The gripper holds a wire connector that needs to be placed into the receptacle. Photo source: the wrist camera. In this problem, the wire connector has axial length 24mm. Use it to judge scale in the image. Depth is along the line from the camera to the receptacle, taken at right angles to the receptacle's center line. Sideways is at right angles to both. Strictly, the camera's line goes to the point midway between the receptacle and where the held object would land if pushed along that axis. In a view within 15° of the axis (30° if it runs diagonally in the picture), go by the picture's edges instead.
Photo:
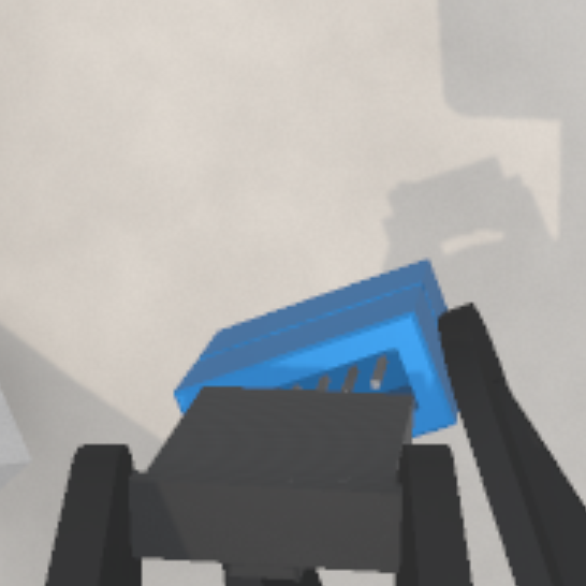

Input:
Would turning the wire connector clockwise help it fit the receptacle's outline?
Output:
No.
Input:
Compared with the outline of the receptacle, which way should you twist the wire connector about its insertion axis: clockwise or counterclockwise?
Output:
Twist it counterclockwise.
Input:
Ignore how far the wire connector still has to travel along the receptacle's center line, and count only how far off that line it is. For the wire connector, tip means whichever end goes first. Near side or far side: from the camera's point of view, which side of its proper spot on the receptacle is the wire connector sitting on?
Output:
Near side
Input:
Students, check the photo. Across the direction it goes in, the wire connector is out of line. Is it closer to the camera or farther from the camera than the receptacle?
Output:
Closer
